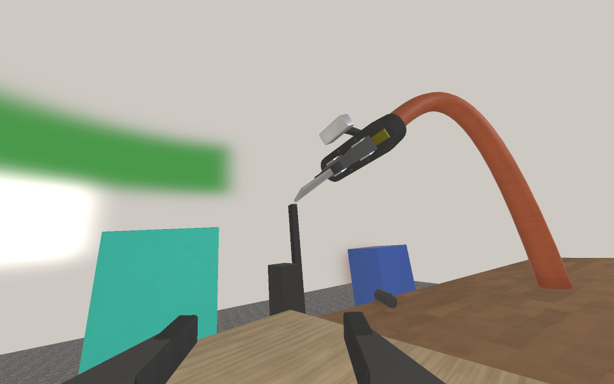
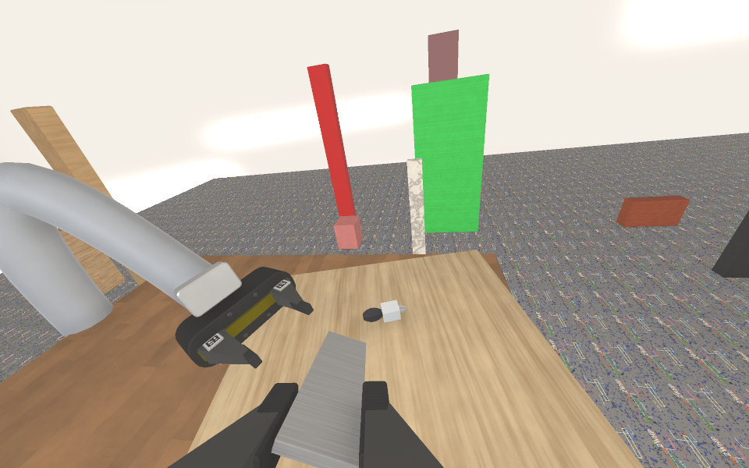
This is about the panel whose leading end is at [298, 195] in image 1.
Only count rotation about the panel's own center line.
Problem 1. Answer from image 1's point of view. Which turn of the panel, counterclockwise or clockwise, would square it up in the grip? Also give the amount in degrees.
18 deg clockwise
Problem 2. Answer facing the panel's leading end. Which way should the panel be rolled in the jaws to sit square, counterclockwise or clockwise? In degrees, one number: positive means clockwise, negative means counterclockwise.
18
